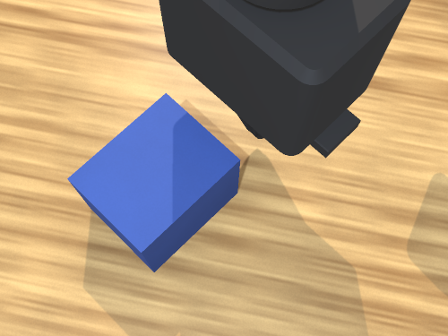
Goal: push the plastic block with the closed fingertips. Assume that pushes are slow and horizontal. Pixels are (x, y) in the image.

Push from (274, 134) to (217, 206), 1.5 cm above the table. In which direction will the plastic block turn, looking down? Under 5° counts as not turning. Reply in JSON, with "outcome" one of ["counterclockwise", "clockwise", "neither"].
{"outcome": "clockwise"}
